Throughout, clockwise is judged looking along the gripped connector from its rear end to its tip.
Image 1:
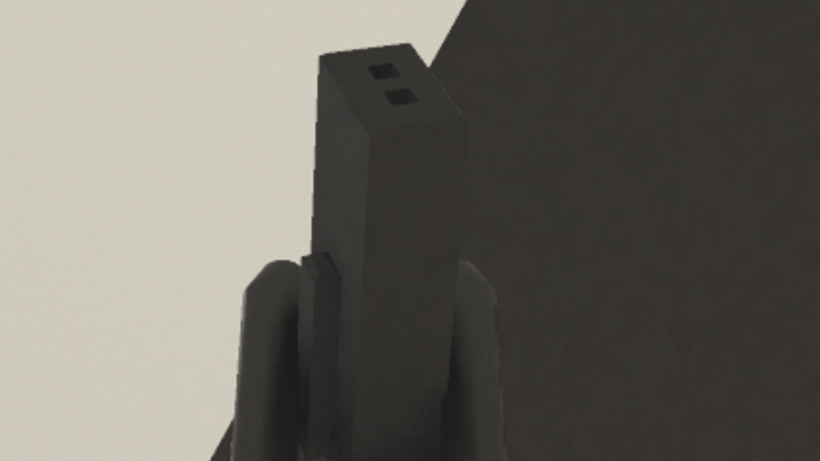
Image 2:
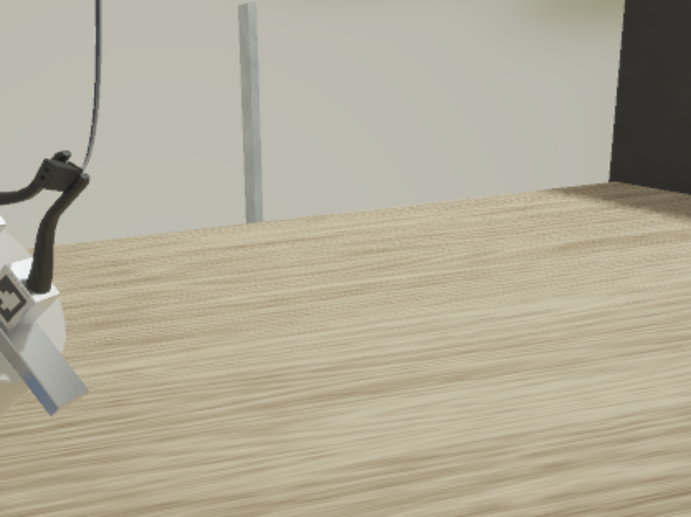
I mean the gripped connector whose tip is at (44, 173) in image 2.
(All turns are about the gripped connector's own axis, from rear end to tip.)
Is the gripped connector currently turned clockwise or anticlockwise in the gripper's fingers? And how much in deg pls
clockwise, 19°
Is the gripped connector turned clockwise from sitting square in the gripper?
yes
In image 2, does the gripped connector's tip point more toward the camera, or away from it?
toward
